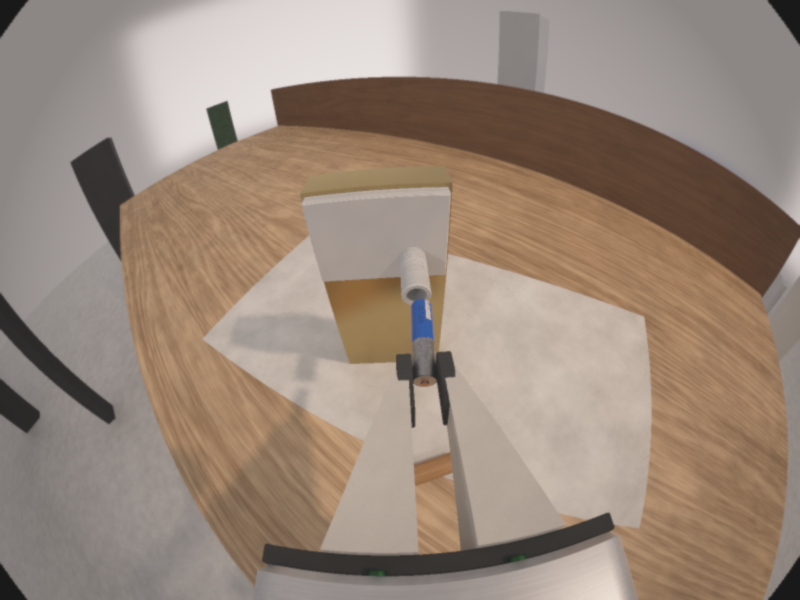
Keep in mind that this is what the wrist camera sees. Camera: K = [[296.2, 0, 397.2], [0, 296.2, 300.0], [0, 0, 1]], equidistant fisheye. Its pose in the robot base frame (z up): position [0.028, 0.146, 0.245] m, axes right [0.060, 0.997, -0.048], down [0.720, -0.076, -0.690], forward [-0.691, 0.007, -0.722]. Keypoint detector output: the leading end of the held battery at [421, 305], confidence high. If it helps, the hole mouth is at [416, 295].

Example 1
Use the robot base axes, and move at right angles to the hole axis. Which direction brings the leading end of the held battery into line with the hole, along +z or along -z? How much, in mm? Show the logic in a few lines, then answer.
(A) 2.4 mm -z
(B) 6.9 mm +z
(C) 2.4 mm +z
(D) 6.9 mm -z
Move right ≈ -1.9 mm, along [0.03, 1.00, 0.08]
Move to the far side ≈ 2.2 mm, along [0.00, 0.08, -1.00]
z: -1.9 × 0.08 + 2.2 × -1.0 = -2.4 mm
Answer: A
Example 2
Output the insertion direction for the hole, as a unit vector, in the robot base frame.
[-1.00, 0.03, 0.00]
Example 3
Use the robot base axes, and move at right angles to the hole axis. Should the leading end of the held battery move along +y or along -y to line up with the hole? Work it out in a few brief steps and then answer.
Move right ≈ -1.9 mm, along [0.03, 1.00, 0.08]
Move to the far side ≈ 2.2 mm, along [0.00, 0.08, -1.00]
y: -1.9 × 1.0 + 2.2 × 0.08 = -1.7 mm
Answer: -y
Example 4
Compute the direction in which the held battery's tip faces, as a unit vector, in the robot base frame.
[-1.00, 0.08, -0.02]
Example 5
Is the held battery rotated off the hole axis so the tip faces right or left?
right
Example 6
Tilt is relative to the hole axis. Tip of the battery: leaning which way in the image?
Right
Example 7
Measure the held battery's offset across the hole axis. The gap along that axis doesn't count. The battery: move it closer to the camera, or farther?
Farther
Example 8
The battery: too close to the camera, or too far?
Too close
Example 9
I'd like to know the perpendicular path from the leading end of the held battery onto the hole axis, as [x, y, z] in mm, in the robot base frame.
[-0.1, -1.7, -2.3]
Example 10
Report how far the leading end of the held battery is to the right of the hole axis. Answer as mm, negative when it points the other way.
1.9
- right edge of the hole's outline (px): [427, 294]
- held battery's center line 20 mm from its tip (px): [422, 336]
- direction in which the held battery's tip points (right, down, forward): [0.02, -0.71, 0.71]
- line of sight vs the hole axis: 46°
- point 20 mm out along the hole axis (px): [419, 324]
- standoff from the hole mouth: 9.5 mm
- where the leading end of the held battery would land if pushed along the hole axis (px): [419, 292]
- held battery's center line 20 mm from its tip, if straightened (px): [424, 337]
